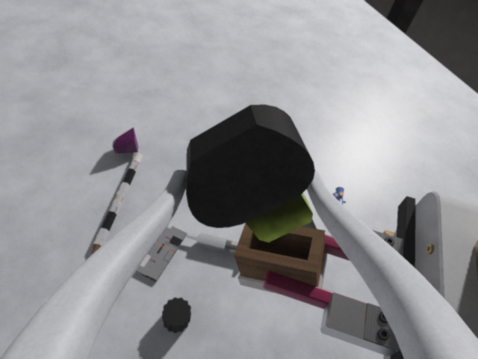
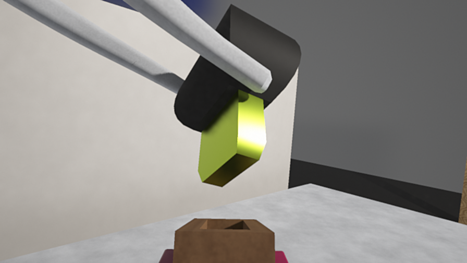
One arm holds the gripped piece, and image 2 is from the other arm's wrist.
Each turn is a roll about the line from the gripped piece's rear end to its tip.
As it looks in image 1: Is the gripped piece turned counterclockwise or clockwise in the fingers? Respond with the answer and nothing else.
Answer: Counterclockwise
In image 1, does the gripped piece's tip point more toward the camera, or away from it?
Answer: Away
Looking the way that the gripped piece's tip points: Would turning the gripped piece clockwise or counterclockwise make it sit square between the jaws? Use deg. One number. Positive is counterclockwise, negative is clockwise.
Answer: -9
